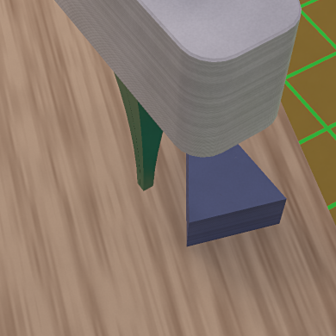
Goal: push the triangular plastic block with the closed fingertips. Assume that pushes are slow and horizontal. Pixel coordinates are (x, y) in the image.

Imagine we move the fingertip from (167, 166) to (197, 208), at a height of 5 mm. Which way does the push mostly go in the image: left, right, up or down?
down

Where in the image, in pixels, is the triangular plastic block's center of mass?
(218, 179)

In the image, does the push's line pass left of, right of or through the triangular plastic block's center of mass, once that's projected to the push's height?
Left of it

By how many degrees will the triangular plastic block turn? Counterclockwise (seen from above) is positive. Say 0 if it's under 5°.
14
